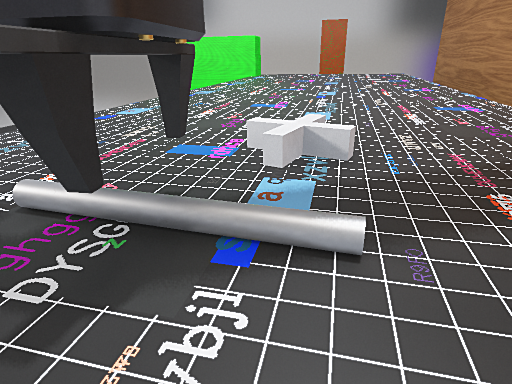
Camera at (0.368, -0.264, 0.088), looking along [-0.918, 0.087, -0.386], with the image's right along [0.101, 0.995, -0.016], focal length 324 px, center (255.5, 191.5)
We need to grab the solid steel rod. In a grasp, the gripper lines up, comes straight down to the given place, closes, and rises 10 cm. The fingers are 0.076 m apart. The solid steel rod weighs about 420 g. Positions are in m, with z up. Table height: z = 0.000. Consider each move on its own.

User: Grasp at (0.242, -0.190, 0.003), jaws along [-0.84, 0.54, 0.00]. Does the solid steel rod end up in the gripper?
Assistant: No

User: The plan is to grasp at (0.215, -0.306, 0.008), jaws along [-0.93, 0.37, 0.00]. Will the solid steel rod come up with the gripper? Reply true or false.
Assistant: true

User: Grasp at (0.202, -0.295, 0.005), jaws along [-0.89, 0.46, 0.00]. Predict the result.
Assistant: It's held firmly, and lifts cleanly.

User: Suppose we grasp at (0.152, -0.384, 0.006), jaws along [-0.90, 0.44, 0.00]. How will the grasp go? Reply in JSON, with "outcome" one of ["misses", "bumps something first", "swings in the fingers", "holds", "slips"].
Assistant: {"outcome": "swings in the fingers"}

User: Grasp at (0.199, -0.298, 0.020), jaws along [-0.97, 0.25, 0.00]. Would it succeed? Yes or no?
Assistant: No

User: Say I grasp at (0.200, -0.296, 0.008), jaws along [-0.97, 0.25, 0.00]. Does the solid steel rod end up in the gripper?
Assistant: Yes
